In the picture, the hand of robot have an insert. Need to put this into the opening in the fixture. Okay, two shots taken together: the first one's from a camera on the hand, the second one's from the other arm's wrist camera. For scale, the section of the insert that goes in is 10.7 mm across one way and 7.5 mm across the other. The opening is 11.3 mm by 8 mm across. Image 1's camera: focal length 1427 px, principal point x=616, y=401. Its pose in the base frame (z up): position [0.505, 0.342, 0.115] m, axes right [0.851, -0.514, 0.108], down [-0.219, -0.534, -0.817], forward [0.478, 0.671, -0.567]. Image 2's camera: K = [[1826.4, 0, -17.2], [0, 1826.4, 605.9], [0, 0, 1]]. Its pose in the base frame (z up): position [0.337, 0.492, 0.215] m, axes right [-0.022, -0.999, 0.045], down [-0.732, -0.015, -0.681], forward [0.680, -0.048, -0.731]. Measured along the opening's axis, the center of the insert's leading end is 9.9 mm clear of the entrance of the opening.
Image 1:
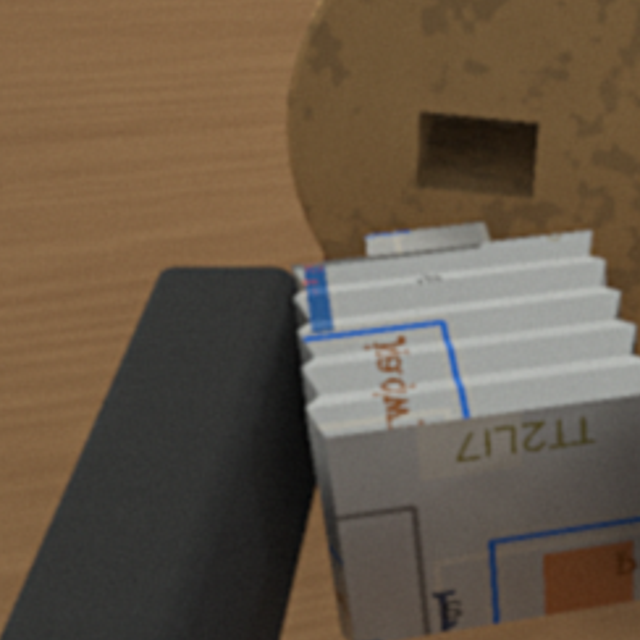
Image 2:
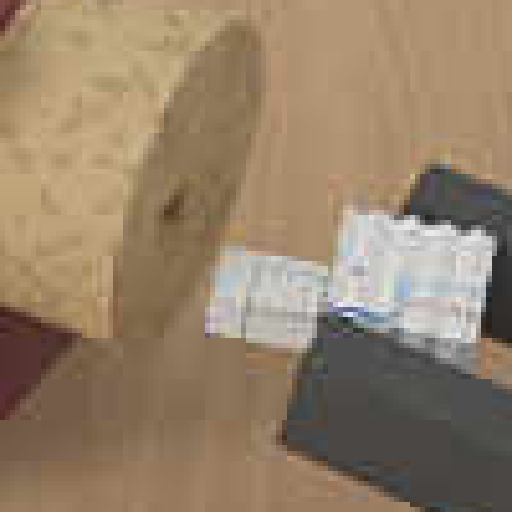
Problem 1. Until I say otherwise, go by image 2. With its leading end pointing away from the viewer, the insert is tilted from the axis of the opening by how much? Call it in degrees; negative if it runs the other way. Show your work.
If it were straight, the insert would be seen about 75° from end-on
It's seen about 85° from end-on
Its back end leans 85 - 75 = 10° away from the viewer, so its leading end points toward the viewer
Final answer: -10
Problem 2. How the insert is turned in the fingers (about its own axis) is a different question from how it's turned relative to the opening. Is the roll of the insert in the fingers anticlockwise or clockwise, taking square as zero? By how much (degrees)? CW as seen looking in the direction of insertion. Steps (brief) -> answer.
Across its leading end, its midline runs from x=212, y=305 to x=217, y=270
Square in the fingers, that would run from x=212, y=305 to x=217, y=270
So it's rolled about 0°
Final answer: 0 degrees
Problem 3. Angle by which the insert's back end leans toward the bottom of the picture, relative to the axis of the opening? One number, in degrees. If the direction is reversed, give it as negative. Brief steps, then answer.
Leading end at x=214, y=288
30 mm back along its center line: x=415, y=328
If it were straight, that would be at x=404, y=357
The difference has a component of 30.9 px toward the top of the picture
At about 7.05 px/mm, that's 30.9 / 7.05 = 4.4 mm
Its back end leans asin(4.4 / 30) = 8° that way, so its leading end points toward the bottom of the picture
Final answer: -8
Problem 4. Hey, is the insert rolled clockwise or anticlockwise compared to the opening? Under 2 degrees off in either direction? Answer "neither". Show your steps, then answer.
Across its leading end, its midline runs from x=212, y=305 to x=217, y=270
Matched to the opening, that would run from x=211, y=307 to x=217, y=269
So it's rolled about 6° anticlockwise
Final answer: anticlockwise
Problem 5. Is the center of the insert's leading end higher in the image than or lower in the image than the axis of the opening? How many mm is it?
lower, 7.3 mm
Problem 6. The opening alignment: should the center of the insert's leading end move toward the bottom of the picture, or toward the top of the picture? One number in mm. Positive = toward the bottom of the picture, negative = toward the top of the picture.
-7.3
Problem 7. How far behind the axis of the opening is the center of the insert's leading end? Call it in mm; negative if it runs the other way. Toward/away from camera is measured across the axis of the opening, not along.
1.2
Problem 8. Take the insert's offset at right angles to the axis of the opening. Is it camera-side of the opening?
No.
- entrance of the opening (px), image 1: x=477, y=155
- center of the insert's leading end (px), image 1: x=428, y=263
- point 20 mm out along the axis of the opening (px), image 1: x=460, y=258
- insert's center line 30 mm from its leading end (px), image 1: x=479, y=456
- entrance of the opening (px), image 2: x=170, y=219
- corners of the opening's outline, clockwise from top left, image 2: x=189, y=178, x=182, y=222, x=150, y=260, x=156, y=215
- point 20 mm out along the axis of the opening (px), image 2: x=293, y=263
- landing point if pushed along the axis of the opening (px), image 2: x=155, y=266
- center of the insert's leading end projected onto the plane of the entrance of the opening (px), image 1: x=438, y=213
